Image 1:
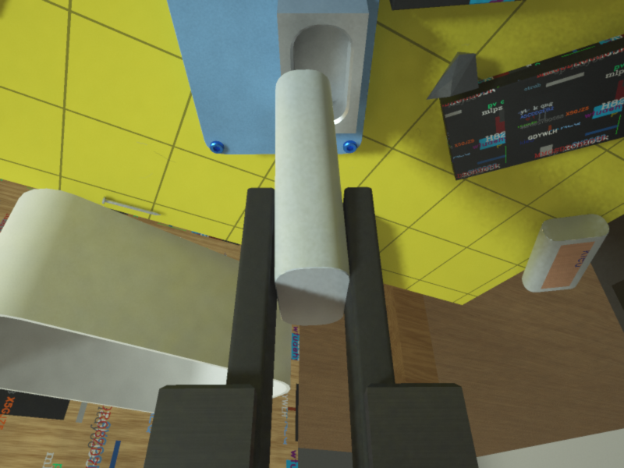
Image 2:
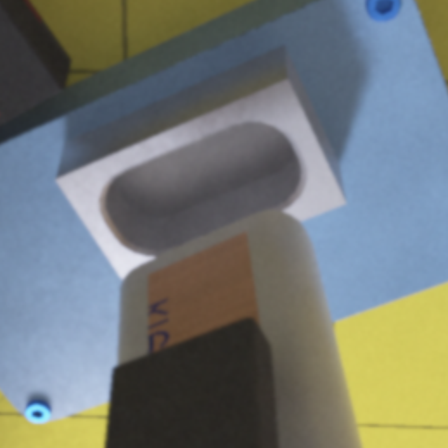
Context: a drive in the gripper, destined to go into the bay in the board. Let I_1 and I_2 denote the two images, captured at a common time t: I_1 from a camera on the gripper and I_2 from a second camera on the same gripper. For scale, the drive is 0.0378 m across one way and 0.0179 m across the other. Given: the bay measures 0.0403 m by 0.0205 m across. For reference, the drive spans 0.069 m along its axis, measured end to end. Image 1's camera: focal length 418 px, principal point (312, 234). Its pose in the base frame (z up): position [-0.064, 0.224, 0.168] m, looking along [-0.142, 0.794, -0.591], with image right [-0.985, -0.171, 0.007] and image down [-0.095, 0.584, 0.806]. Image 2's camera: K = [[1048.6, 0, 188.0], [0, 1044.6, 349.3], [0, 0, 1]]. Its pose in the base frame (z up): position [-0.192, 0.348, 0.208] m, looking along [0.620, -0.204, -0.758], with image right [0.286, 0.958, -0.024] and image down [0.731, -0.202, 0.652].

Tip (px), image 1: (303, 116)
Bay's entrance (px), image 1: (321, 81)
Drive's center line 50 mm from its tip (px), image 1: (309, 239)
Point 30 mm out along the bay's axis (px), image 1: (323, 134)
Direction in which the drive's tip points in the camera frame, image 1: [-0.04, -0.85, 0.52]
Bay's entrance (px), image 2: (201, 191)
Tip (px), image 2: (216, 275)
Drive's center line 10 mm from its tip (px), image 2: (219, 305)
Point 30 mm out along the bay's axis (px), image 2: (199, 282)
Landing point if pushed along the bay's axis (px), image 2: (216, 216)
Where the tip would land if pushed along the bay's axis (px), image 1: (304, 81)
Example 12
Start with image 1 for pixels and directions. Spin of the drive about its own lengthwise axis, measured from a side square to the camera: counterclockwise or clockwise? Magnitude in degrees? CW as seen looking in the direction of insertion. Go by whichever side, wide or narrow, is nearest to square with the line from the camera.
Clockwise, 1 deg
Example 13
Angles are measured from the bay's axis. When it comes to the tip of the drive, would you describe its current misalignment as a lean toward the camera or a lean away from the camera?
Toward
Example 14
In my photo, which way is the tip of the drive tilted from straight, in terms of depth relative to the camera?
Toward the camera
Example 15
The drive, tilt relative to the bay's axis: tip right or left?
Left
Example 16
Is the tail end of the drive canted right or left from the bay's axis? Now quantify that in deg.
Right, 2 deg
